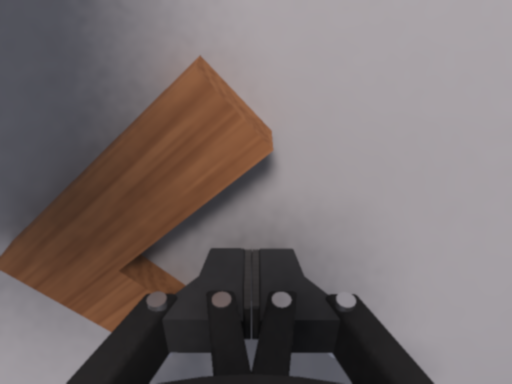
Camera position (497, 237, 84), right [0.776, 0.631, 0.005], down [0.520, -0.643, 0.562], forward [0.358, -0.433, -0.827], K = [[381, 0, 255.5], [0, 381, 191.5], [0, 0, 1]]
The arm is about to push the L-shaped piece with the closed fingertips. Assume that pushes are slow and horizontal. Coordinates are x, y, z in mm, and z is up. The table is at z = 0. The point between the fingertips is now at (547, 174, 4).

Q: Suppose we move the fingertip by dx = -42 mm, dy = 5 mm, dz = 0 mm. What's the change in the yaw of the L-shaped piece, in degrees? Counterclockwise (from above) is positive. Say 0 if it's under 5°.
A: 35

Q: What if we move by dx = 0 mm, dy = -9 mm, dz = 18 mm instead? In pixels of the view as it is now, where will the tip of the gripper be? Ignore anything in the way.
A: (230, 333)

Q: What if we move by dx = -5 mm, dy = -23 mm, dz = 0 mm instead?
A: (192, 299)

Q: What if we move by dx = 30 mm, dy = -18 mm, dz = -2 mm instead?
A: (287, 329)
